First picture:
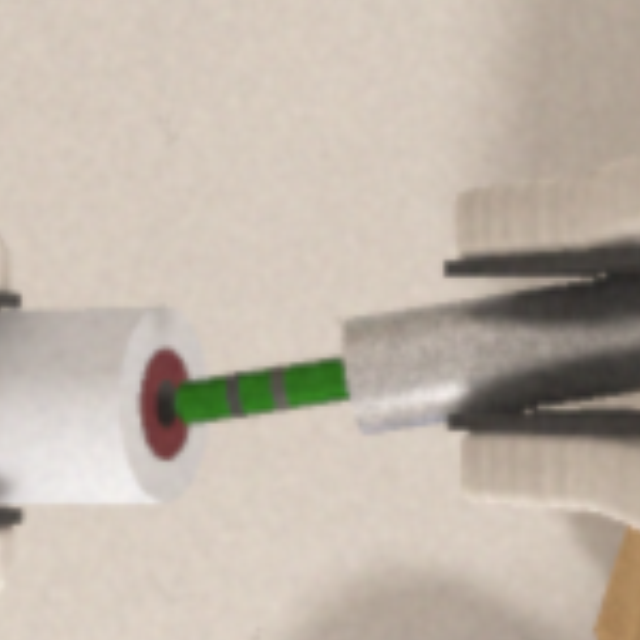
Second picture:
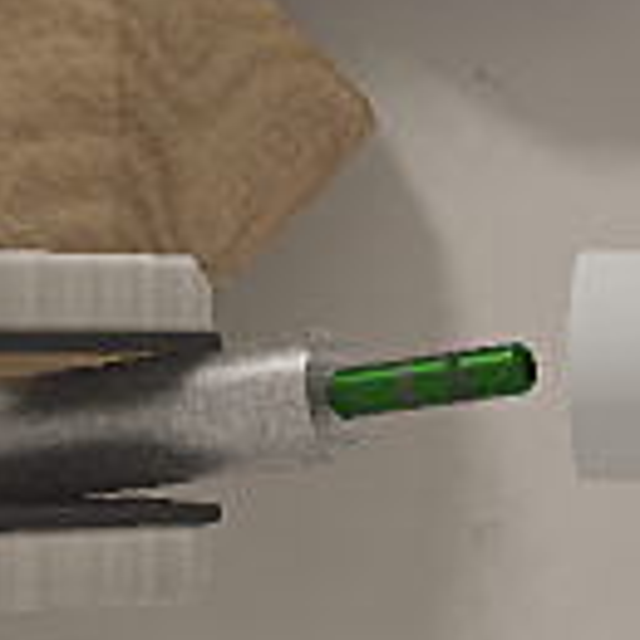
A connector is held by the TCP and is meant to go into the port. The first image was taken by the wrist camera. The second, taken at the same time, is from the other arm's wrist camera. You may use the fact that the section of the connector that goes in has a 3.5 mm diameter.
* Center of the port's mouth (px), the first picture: [166, 404]
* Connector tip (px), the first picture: [178, 404]
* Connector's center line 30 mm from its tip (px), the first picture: [564, 343]
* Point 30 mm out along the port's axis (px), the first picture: [528, 398]
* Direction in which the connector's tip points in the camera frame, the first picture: [-0.98, 0.16, 0.09]
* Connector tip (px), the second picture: [530, 367]
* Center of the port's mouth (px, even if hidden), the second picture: [582, 366]
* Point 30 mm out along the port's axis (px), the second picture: [140, 367]
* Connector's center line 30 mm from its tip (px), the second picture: [120, 426]
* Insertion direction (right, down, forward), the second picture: [1.00, 0.00, -0.03]
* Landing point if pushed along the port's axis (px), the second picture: [575, 367]
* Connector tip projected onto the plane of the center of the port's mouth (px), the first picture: [143, 405]
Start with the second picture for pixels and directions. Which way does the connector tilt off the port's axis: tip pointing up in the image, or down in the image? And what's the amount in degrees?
Up, 8°
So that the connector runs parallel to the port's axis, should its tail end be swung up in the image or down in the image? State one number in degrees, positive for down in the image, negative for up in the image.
-8
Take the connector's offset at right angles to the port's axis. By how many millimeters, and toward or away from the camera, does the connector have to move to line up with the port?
3.8 mm away from the camera.
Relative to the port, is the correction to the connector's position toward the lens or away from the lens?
Away from the lens
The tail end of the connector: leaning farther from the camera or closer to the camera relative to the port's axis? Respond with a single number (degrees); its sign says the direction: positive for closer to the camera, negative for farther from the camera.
-12
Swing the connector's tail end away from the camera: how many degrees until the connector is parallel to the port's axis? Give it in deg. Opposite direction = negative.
-12
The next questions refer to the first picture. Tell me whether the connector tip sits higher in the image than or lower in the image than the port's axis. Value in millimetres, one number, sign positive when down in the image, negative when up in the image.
0.0
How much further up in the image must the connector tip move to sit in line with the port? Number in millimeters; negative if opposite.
0.0
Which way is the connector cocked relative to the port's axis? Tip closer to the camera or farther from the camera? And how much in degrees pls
Closer, 12°
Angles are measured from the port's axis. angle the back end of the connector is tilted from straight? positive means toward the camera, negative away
-12°
